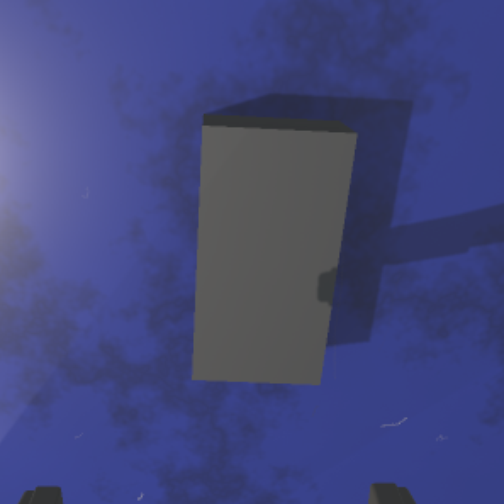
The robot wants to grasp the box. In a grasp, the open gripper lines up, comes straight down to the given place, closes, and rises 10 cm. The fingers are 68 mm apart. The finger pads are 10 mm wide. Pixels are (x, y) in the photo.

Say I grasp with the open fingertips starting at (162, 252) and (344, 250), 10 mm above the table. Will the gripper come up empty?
No.
